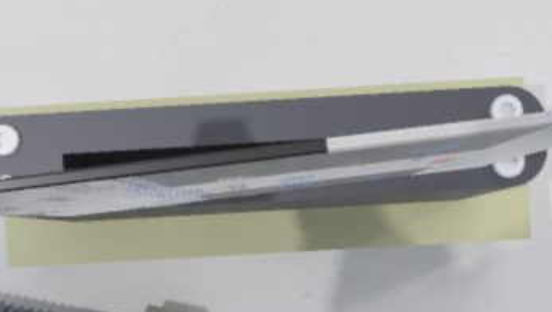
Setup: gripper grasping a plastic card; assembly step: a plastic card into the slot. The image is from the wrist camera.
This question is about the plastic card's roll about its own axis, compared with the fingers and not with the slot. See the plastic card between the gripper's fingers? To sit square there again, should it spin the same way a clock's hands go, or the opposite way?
It should spin the same way as a clock's hands, by 3°.
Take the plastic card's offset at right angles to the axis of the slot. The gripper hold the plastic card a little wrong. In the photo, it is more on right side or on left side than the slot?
Right side
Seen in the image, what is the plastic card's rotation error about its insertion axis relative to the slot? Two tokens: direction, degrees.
anticlockwise 4
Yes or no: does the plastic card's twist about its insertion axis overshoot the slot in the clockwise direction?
No
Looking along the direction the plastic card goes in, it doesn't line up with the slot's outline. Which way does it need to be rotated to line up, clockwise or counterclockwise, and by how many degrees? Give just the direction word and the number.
clockwise 4
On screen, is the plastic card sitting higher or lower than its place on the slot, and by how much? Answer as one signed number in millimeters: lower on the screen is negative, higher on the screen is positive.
-5 mm
